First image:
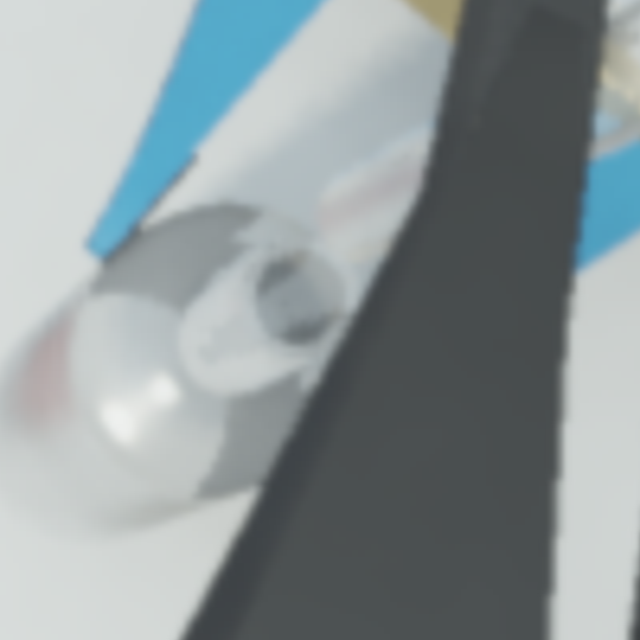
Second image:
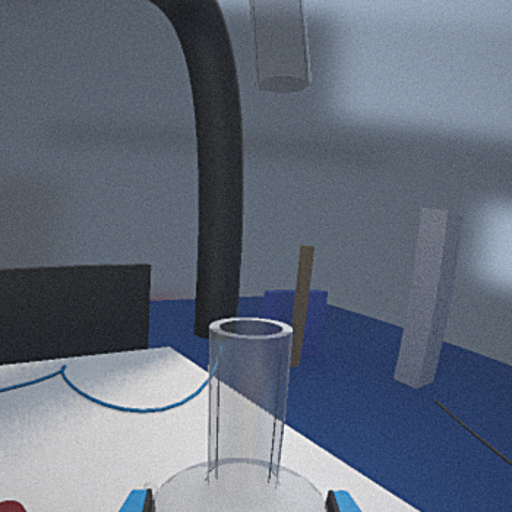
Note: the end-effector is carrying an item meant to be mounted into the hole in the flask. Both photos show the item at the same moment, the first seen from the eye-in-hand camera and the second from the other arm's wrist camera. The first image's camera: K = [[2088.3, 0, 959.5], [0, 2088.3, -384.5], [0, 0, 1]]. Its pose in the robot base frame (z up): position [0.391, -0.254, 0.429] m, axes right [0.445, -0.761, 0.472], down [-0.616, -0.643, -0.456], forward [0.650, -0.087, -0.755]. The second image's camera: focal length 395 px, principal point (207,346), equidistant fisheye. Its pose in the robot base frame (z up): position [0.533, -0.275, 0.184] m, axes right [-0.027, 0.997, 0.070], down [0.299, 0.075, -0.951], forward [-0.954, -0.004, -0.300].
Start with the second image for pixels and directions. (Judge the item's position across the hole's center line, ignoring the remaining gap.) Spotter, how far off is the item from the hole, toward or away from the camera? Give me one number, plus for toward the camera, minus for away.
-2 mm

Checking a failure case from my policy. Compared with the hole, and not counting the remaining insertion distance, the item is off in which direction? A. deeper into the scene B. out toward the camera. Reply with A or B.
A

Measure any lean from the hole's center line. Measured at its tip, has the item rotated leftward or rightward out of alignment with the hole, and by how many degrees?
Rightward, 2°
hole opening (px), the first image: (300,297)
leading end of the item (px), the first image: (364,214)
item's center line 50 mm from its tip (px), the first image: (552,115)
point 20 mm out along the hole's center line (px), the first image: (349,266)
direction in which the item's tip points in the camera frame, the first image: [-0.53, 0.38, 0.75]
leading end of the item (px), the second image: (282,84)
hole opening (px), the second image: (251,327)
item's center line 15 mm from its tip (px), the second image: (277,13)
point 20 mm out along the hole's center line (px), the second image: (254,206)
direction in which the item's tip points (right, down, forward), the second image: [0.02, 0.96, 0.28]
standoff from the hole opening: 42 mm
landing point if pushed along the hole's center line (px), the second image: (277,325)
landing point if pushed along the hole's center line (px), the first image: (258,285)
